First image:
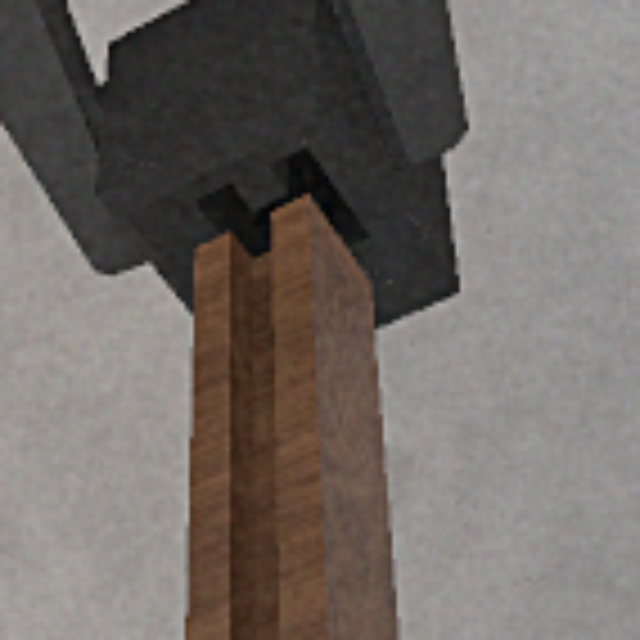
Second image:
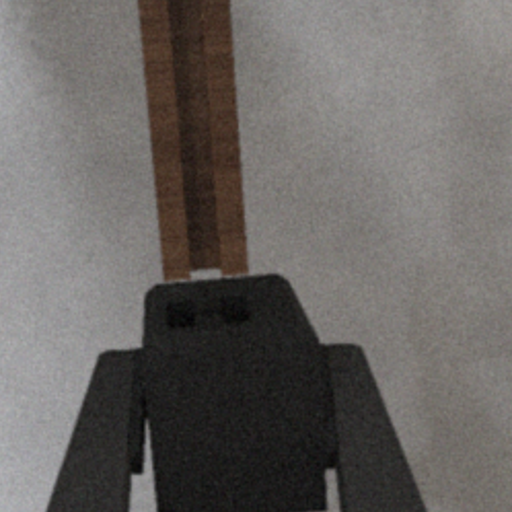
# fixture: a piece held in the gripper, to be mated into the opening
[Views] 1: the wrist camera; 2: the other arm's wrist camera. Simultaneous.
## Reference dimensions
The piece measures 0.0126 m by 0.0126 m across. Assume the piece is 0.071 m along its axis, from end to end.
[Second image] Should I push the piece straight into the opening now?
Yes. It's lined up and straight, so guide it straight in.
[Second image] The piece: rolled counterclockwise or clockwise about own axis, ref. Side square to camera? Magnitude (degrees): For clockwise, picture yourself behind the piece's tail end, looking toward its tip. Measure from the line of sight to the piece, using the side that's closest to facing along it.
counterclockwise, 1.7 degrees
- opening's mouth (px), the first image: (282, 219)
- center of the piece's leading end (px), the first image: (284, 266)
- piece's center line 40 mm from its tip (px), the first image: (292, 570)
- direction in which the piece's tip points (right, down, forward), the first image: [-0.01, -0.71, 0.71]
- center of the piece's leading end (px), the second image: (204, 266)
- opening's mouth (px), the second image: (207, 311)
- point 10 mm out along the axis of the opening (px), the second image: (202, 249)
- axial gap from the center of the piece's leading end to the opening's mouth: 7 mm
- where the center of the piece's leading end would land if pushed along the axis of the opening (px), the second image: (207, 311)
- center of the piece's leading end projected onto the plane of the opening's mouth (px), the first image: (282, 219)
